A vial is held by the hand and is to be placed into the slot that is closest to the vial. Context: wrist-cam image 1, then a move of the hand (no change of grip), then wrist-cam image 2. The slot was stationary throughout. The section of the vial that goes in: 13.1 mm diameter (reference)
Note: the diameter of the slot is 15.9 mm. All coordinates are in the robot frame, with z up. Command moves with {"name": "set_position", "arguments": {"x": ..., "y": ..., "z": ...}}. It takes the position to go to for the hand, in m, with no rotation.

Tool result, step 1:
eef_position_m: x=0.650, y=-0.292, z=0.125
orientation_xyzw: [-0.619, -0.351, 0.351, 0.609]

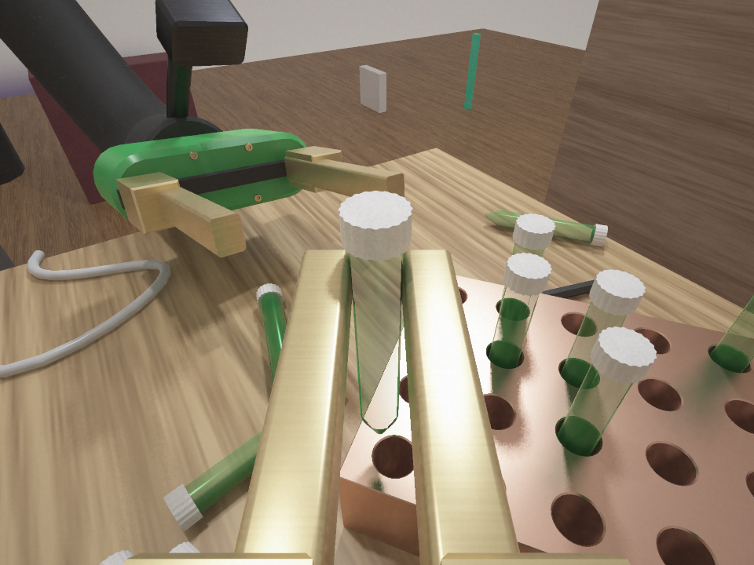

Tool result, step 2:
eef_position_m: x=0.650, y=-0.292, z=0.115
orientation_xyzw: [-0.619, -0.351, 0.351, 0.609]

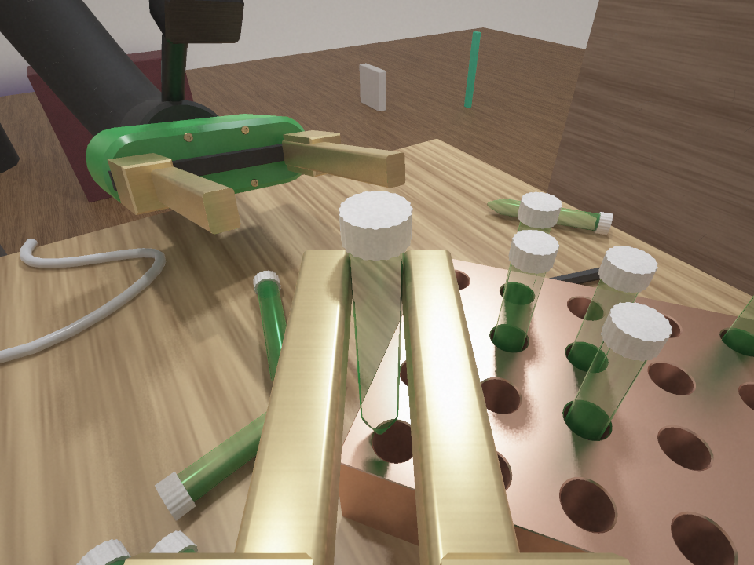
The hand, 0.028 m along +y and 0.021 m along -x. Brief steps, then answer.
Now at x=0.650, y=-0.292, z=0.115
Move by x=-0.021, y=0.028, z=0.000
x: 0.650 - 0.021 = 0.629
y: -0.292 + 0.028 = -0.264
z: 0.115 + 0.000 = 0.115
Answer: {"name": "set_position", "arguments": {"x": 0.629, "y": -0.264, "z": 0.115}}

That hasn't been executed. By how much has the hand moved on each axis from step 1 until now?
x=0.000, y=0.000, z=-0.010

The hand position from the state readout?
x=0.650, y=-0.292, z=0.115

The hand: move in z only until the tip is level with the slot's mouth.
{"name": "set_position", "arguments": {"x": 0.650, "y": -0.292, "z": 0.115}}
